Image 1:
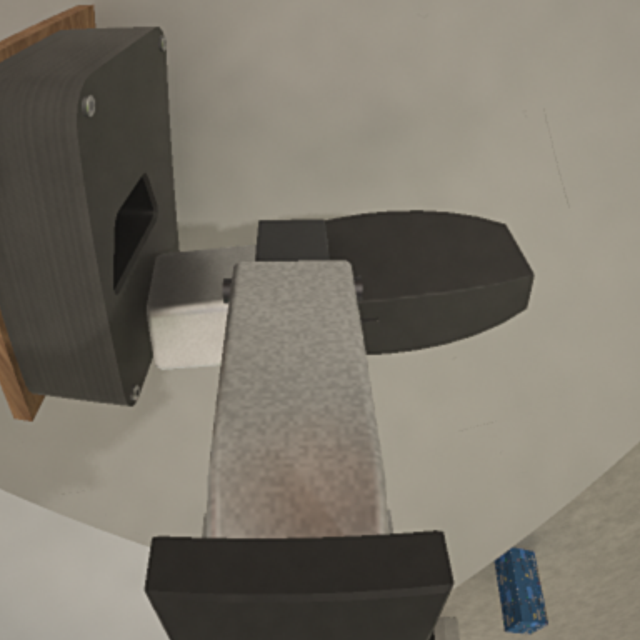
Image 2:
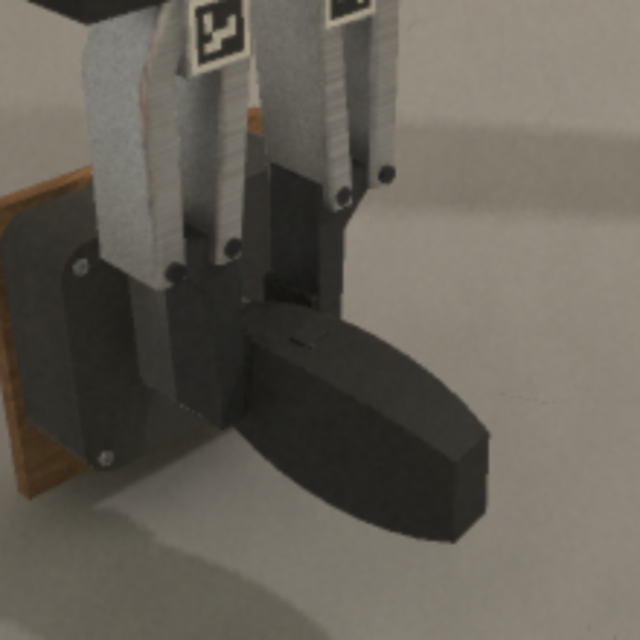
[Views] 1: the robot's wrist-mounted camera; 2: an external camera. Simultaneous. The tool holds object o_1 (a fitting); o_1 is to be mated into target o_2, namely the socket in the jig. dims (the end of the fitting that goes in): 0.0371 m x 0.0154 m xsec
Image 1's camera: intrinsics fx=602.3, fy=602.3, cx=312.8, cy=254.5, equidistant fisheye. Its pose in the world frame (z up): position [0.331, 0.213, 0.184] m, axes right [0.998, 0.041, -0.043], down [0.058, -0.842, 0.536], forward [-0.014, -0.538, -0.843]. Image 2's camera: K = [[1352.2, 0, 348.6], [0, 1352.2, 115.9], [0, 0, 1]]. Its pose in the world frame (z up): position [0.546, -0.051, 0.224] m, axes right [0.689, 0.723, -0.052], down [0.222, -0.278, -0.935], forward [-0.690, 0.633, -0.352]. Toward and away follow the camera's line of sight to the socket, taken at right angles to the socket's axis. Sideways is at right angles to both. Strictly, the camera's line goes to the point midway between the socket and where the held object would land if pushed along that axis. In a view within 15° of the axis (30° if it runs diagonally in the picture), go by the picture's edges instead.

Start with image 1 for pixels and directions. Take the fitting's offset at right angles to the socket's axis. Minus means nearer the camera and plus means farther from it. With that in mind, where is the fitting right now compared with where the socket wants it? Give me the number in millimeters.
+9.4 mm
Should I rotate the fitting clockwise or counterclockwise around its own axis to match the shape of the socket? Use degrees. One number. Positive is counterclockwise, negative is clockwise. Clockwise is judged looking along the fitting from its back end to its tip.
-4.9
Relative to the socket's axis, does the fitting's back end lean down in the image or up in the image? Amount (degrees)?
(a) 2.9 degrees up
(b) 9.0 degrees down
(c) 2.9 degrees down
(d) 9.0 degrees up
d
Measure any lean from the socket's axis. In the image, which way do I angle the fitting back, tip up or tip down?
Tip up
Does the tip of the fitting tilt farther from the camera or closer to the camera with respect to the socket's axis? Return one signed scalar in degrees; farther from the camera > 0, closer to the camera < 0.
-2.3
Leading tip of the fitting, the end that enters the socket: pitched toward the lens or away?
Toward the lens
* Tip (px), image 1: (157, 301)
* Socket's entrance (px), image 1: (135, 223)
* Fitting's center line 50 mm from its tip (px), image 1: (345, 283)
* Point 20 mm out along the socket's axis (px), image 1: (211, 227)
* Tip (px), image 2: (155, 310)
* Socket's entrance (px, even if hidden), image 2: (212, 285)
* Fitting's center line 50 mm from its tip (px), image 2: (303, 393)
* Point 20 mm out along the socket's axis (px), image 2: (261, 309)
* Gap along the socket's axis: 4.7 mm
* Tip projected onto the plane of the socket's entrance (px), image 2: (144, 304)
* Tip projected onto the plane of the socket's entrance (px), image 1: (141, 300)
